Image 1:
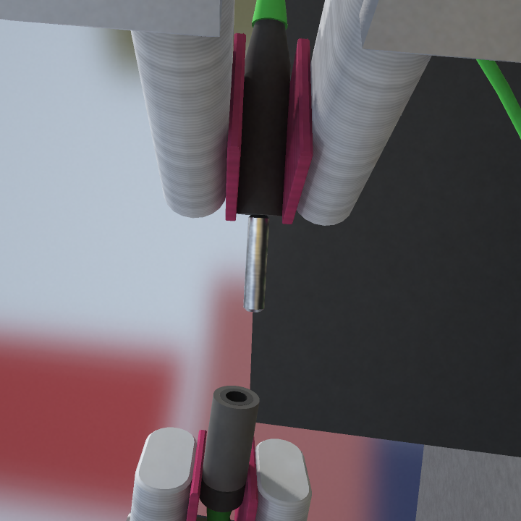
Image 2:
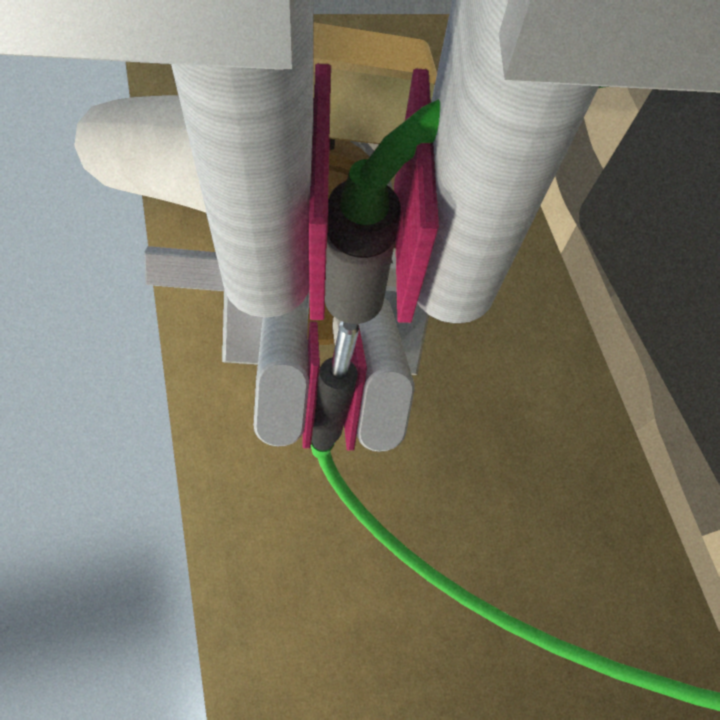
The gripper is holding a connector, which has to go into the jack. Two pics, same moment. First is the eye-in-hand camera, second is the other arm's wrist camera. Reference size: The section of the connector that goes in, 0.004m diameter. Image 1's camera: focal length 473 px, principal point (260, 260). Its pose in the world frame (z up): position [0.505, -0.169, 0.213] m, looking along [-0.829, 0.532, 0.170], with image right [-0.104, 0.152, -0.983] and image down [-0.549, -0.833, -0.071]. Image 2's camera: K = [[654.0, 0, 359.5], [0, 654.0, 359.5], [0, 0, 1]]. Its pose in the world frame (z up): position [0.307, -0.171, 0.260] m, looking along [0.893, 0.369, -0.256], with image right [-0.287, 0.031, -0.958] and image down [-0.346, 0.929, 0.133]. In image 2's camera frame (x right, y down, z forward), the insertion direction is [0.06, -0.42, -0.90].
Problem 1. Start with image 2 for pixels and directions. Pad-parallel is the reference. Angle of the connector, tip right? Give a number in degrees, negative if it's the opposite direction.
0
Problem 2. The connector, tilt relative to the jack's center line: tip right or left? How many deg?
Right, 4 degrees
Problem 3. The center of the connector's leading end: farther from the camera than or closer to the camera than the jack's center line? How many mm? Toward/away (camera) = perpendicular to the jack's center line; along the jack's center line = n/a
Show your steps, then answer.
Image 2: tip at (349, 324), jack at (354, 297)
Image 1: tip at (253, 310), jack at (236, 396)
Let g be the gap along the axis, d the offset away from image 2's camera, and s the offset to the right in image 2
s ≈ -0.3 mm
In image 2 it looks 5.4 mm out along the axis: 0.51 g - 0.86 d = 5.4
In image 1 it looks 15.8 mm out along the axis: 0.89 g - 0.46 d + 0.08 s = 15.8
Solving: g = 21.0 mm, d = 6.1 mm
Final answer: Farther, 6.1 mm
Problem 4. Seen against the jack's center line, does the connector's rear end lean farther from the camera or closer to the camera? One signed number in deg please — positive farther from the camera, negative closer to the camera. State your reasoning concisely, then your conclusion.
Tip at (349, 324)
50 mm back along its center line: (323, 437)
If it were straight, that would be at (340, 413)
The difference has a component of 26.8 px closer to the camera
At about 3.58 px/mm, that's 26.8 / 3.58 = 7.5 mm
Its rear end leans asin(7.5 / 50) = 9° that way, so its tip points farther from the camera
Final answer: -9
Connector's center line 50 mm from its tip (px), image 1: (268, 38)
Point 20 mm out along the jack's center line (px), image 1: (250, 306)
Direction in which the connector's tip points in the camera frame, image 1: [-0.06, 1.00, 0.06]
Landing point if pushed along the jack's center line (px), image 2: (355, 266)
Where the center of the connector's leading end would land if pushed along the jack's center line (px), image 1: (237, 412)
